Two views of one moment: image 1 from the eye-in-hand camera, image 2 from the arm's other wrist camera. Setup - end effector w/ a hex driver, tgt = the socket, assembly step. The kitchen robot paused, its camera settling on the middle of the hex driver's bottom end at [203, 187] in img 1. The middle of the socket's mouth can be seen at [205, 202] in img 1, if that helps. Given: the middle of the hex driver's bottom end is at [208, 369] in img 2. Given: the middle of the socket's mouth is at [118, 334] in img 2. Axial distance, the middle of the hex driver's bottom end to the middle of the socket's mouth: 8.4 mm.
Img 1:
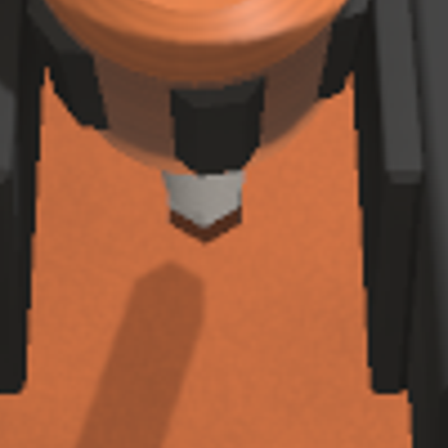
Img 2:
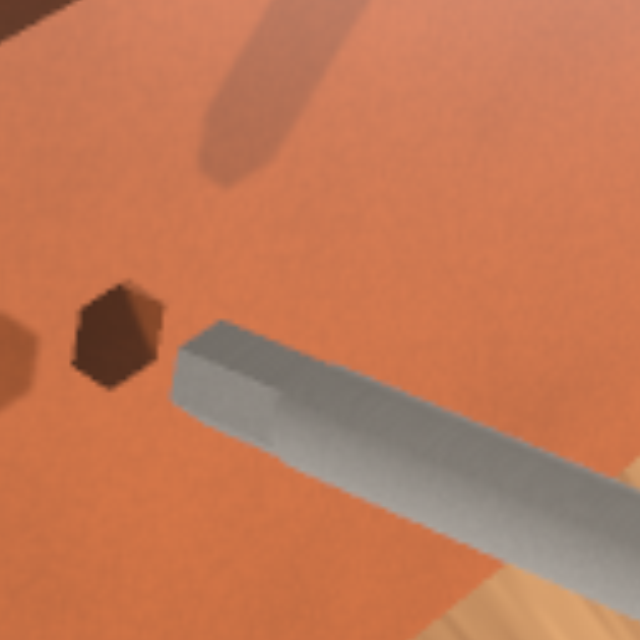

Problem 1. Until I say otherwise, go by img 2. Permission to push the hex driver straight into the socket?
Yes. It's lined up and straight, so slide it straight in.
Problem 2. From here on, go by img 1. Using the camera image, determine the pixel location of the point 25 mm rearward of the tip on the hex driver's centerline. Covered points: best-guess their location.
[202, 145]
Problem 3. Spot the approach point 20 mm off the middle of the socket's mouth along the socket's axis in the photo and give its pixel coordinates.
[206, 170]
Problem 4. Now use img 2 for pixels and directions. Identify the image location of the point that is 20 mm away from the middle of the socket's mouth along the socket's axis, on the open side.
[334, 427]
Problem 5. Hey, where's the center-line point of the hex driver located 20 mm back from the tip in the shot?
[430, 465]
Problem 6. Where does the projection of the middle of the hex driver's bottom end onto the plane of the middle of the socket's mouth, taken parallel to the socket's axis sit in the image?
[119, 331]
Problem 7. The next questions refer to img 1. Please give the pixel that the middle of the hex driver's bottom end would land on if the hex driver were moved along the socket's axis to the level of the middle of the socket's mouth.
[203, 200]
